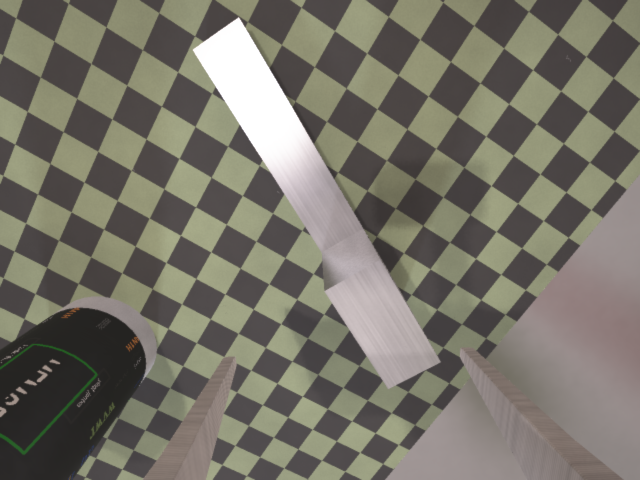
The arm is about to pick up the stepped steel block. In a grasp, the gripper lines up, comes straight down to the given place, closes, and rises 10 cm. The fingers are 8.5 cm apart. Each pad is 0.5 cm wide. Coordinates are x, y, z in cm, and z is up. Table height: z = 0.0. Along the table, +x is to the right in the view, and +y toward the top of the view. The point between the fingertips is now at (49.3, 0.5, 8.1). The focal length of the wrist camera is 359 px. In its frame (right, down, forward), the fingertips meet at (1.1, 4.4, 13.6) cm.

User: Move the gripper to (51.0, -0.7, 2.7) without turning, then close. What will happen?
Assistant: It swings in the fingers, since they grip too far from its center of mass.

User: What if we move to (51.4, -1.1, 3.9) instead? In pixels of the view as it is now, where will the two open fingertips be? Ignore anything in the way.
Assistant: (296, 337) and (464, 330)

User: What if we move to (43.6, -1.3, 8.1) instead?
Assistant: (89, 402) and (308, 394)

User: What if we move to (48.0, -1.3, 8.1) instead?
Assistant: (203, 401) and (420, 392)

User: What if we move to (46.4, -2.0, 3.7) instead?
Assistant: (199, 352) and (365, 346)

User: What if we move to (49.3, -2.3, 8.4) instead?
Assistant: (239, 426) and (455, 417)

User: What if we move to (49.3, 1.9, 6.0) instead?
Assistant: (244, 301) and (444, 293)

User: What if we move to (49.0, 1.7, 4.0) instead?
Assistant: (246, 286) and (422, 279)

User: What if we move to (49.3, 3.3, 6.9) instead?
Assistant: (237, 277) and (455, 269)
